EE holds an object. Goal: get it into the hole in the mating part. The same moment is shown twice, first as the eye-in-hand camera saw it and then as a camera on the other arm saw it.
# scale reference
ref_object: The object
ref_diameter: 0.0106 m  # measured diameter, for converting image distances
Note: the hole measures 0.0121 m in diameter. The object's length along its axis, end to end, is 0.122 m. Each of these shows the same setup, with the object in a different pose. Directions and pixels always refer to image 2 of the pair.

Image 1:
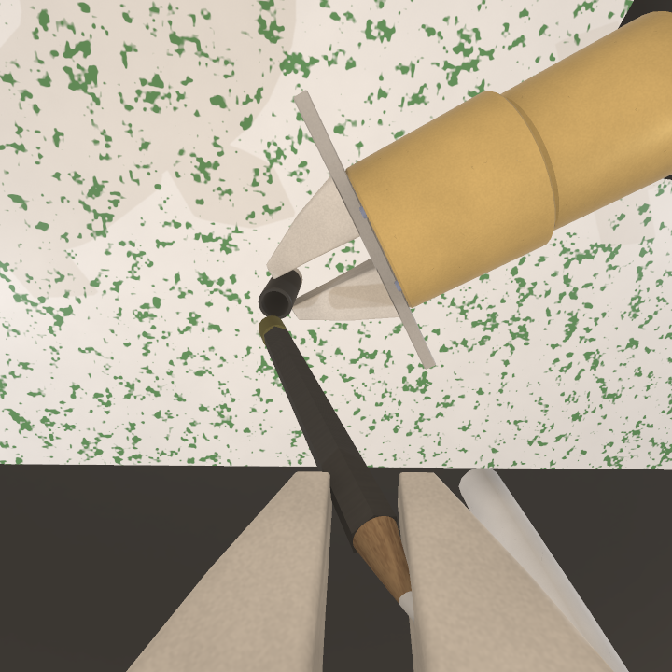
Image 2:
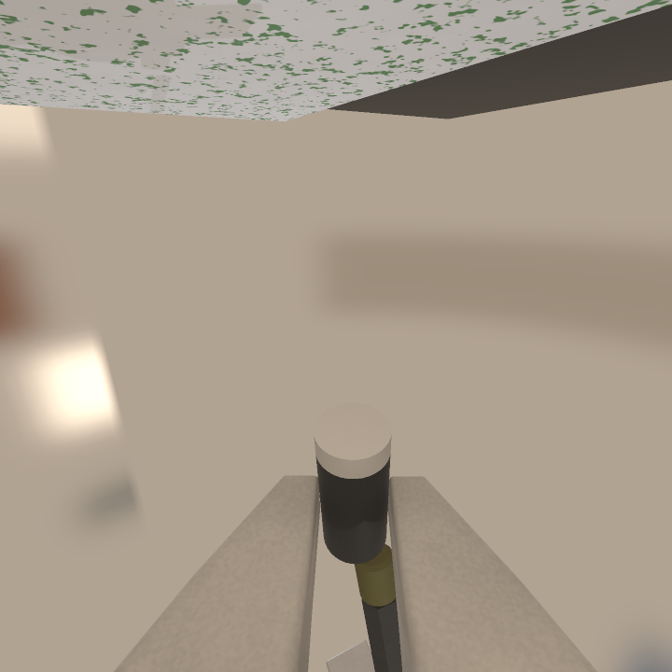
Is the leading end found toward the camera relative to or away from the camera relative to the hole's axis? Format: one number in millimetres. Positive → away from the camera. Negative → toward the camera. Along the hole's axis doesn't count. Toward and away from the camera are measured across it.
2
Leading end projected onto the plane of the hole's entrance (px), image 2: (373,524)

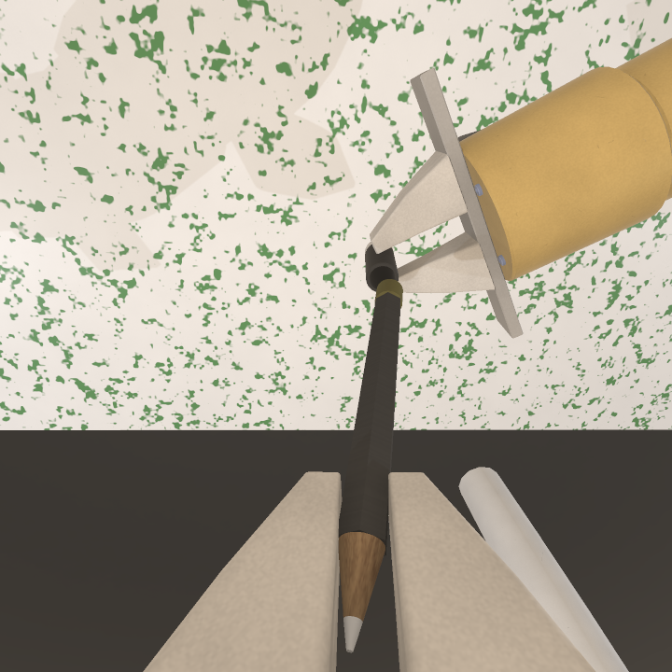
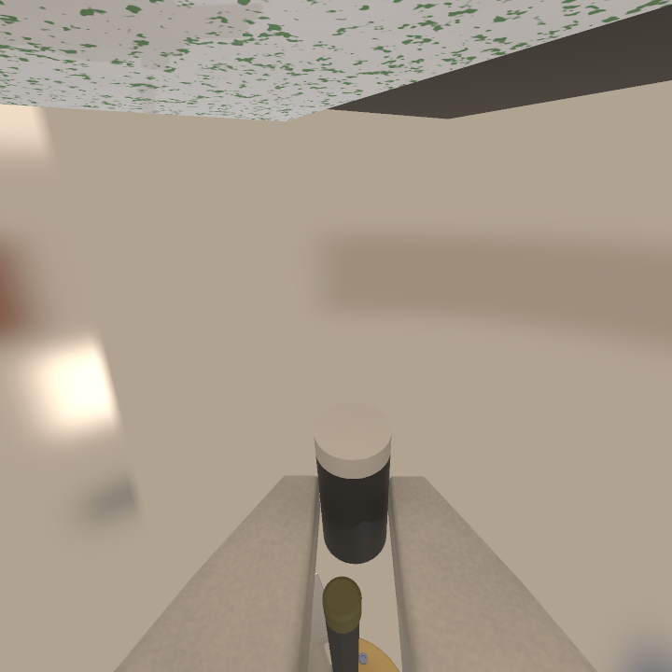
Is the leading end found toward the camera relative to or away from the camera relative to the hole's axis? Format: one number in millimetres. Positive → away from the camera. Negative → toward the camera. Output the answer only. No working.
-3
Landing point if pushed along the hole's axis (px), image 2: (338,547)

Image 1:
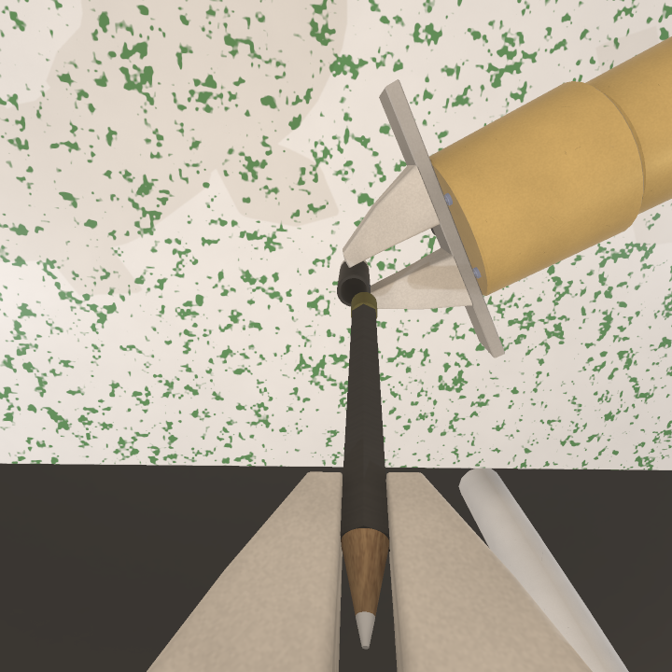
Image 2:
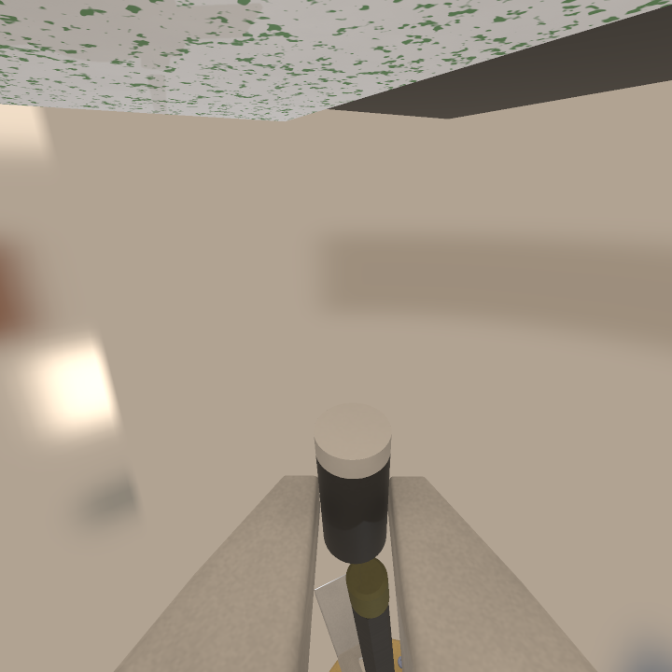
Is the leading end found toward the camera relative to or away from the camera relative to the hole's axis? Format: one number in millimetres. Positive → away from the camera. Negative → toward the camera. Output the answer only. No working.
-4
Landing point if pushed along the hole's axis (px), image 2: (366,548)

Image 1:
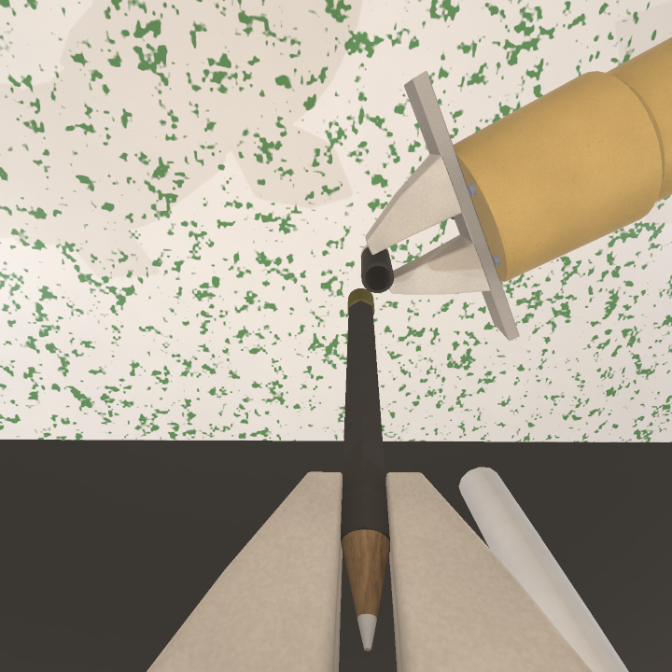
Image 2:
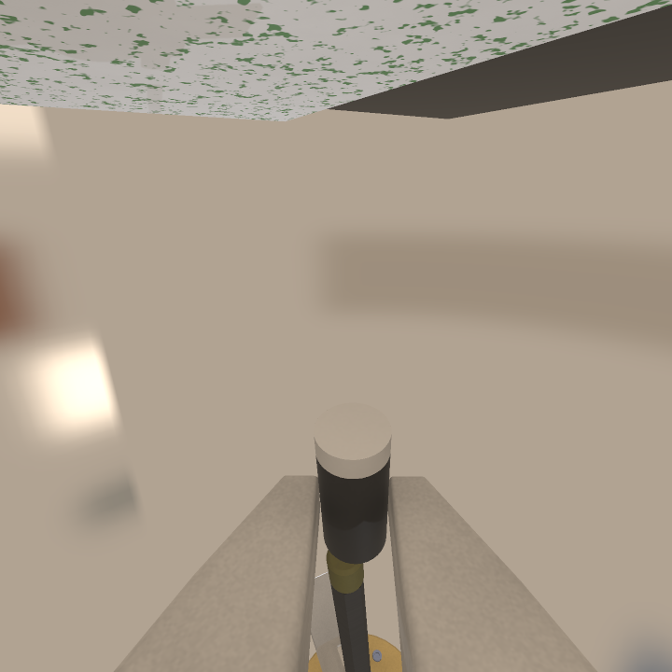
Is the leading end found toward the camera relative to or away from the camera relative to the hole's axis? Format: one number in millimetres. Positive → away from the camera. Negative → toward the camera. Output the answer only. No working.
7
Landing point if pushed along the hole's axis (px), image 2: (341,505)
